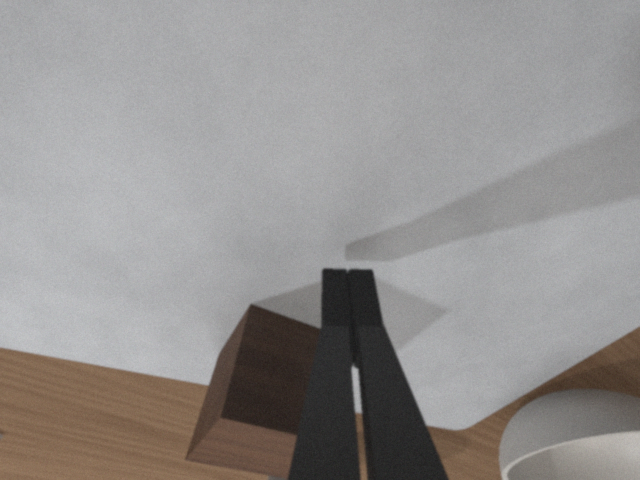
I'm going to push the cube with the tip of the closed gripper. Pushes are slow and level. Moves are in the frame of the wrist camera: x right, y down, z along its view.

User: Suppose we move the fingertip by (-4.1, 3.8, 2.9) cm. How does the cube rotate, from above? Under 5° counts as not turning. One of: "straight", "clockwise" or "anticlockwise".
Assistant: anticlockwise

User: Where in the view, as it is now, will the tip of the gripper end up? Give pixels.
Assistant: (254, 347)

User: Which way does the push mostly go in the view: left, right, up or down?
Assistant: left

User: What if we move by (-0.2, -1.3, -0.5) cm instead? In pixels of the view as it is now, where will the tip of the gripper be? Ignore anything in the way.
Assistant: (343, 241)

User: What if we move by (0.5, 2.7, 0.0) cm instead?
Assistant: (360, 348)
